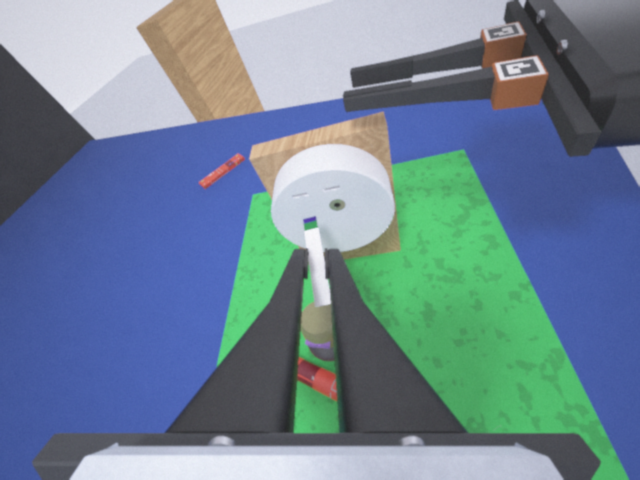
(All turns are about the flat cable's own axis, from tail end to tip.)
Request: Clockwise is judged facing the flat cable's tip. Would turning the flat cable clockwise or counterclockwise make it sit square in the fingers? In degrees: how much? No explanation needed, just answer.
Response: 13.4° counterclockwise
